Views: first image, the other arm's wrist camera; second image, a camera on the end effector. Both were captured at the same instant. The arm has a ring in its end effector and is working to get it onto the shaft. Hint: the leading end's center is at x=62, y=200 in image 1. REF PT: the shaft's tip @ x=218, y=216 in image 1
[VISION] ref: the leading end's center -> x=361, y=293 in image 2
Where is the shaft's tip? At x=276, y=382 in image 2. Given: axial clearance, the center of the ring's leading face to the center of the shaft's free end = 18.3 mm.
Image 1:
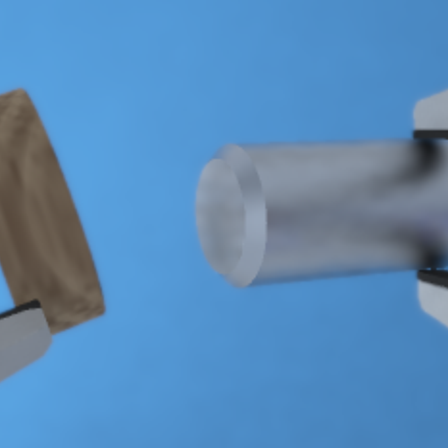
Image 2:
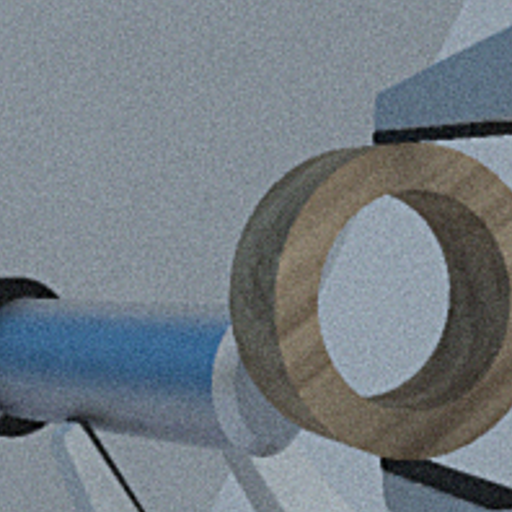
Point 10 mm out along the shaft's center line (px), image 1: x=150, y=220
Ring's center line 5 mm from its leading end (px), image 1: x=29, y=212
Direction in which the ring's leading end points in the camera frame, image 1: [0.92, -0.33, 0.21]
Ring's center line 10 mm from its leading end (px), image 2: x=411, y=300
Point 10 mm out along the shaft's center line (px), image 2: x=337, y=388
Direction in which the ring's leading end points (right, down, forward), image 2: [-0.29, 0.00, 0.96]
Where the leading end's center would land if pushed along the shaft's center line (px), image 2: x=245, y=291
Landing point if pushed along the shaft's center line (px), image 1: x=181, y=193
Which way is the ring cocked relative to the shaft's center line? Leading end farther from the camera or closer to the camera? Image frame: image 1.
Closer
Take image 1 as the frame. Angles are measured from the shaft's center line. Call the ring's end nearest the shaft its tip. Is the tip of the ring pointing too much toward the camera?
Yes
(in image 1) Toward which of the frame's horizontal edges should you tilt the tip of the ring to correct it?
Toward the bottom edge
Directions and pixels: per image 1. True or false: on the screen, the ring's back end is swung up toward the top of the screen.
False
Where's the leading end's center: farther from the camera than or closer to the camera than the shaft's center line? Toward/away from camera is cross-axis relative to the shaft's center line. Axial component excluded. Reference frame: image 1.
Farther
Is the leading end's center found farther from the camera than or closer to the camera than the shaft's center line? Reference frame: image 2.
Closer
